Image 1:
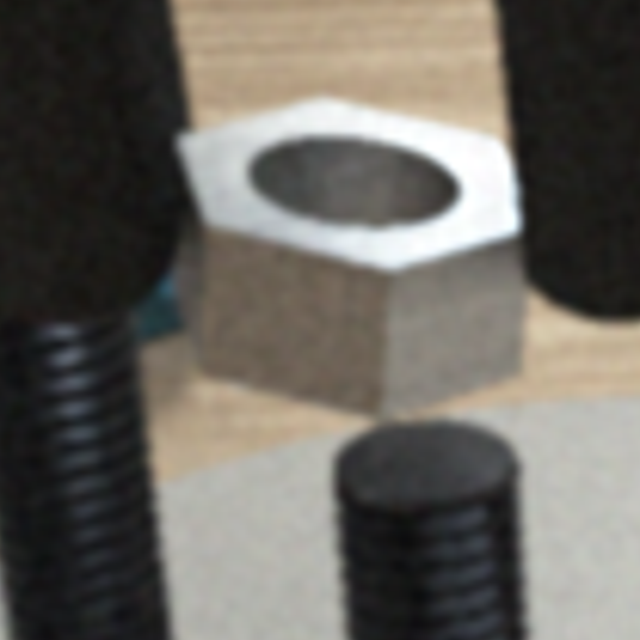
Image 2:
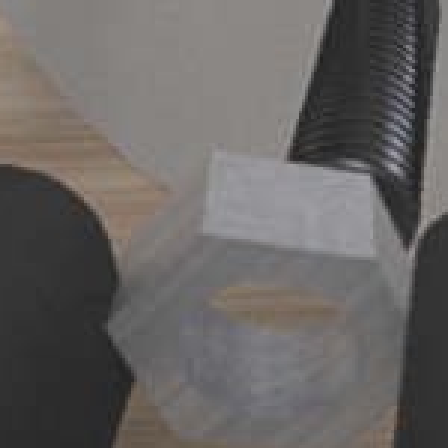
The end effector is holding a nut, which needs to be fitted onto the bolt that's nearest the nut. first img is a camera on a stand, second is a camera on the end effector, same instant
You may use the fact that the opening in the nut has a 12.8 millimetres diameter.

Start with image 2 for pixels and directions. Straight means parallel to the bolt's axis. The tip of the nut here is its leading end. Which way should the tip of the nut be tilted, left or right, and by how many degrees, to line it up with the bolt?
Right, 7 degrees
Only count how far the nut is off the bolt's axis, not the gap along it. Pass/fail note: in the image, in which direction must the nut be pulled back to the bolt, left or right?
Right
